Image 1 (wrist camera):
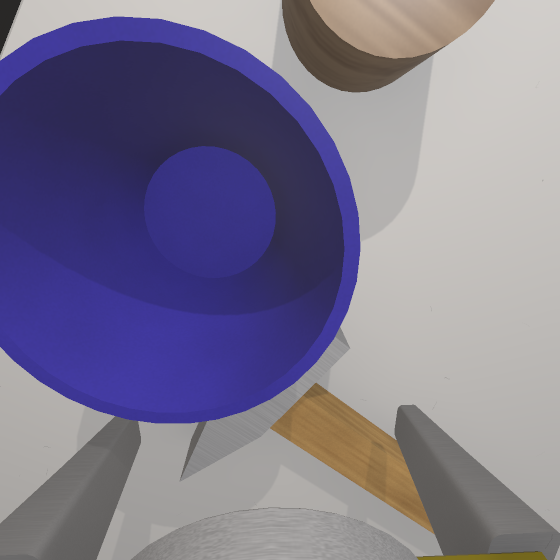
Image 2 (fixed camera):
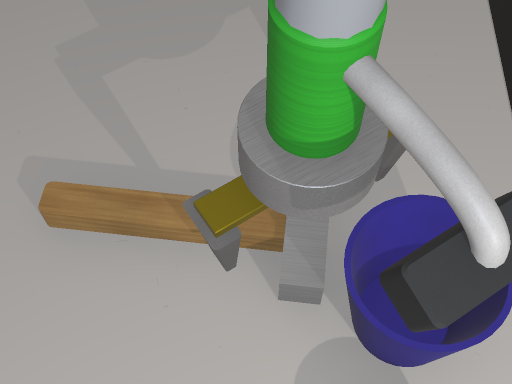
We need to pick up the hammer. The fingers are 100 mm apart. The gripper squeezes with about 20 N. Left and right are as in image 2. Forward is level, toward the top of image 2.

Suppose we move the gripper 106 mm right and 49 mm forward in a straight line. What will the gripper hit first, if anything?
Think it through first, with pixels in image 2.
Path of the gripper's tip: (301, 213) to (468, 145)
Height above the table: 37 mm to 37 mm
Nothing is in the way.
Answer: Nothing
